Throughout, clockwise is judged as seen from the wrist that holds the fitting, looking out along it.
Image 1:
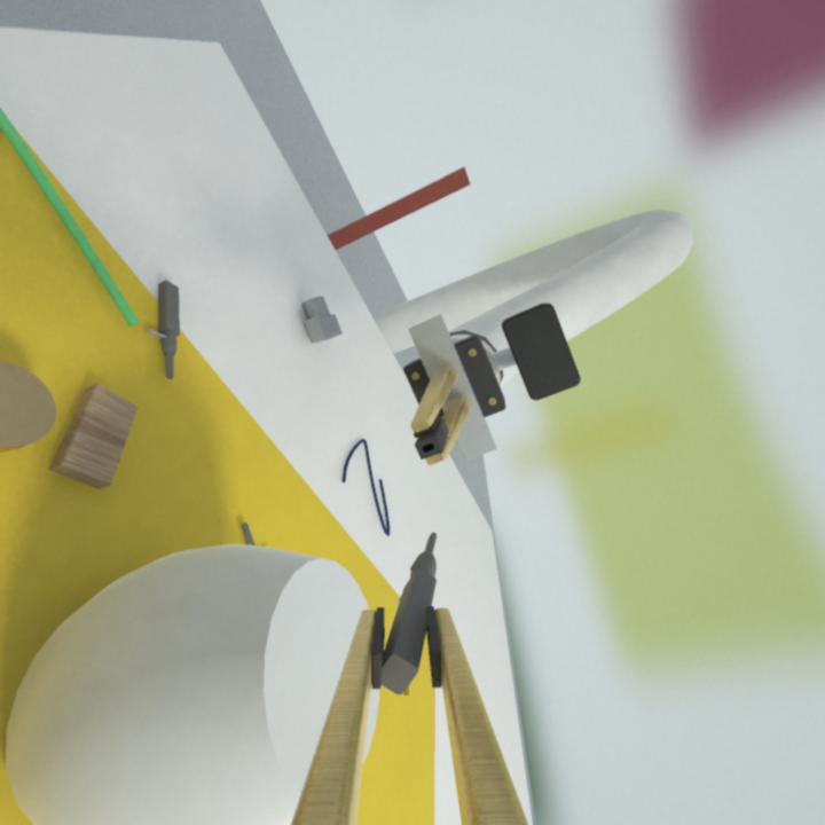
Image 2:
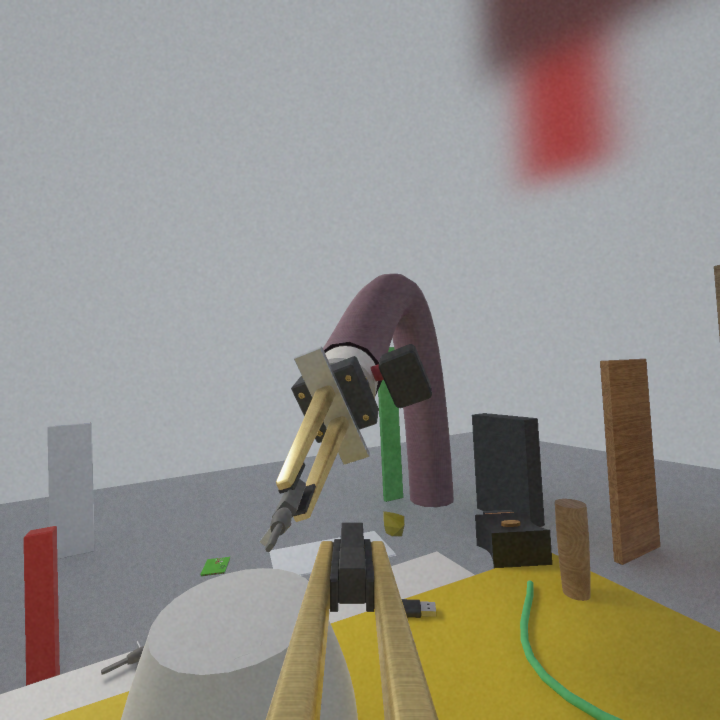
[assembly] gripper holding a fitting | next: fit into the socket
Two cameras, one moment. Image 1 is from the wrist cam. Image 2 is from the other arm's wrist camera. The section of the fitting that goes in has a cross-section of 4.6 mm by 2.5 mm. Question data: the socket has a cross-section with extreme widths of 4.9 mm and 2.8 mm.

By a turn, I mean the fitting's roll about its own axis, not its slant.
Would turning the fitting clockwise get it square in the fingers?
No
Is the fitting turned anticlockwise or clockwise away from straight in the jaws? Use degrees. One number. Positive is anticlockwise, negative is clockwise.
-30
